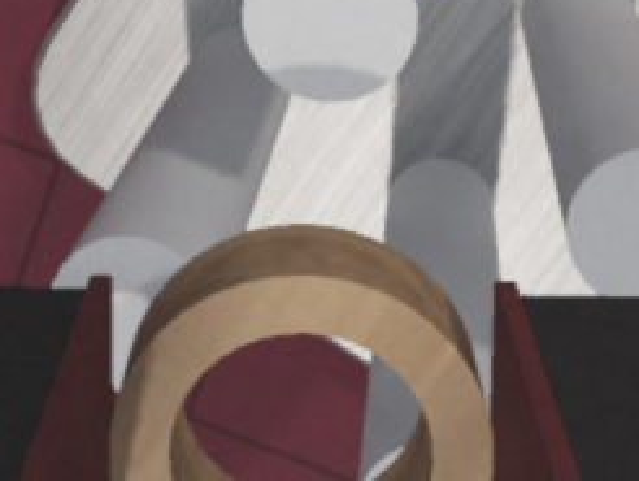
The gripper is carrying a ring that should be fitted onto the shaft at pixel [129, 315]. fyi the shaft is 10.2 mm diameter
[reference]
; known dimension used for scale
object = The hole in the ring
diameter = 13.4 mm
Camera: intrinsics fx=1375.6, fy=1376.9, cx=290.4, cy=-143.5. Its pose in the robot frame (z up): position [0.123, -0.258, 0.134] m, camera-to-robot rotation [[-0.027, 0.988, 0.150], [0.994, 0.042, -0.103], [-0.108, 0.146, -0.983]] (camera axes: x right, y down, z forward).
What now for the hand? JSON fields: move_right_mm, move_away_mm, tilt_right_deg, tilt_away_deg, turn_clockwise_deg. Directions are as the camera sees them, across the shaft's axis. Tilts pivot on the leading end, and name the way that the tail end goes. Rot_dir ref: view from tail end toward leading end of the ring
{"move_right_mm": -10.8, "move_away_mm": 3.5, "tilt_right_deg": -5, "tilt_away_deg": 2, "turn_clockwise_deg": 0}
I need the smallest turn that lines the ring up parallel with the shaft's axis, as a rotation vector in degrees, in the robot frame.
[5, 0, 0]
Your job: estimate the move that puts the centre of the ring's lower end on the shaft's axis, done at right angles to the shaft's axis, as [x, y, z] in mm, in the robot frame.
[0.4, -11.4, 0.0]
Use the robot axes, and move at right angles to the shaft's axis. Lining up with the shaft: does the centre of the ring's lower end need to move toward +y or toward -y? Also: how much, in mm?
-y, 11.4 mm
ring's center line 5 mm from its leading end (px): [301, 439]
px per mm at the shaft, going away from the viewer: 15.1
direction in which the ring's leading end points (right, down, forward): [0.01, -0.15, 0.99]
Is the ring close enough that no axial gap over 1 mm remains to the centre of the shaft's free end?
no
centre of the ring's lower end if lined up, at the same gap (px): [100, 378]
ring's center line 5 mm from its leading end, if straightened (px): [292, 439]
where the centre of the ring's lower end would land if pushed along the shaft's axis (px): [314, 323]
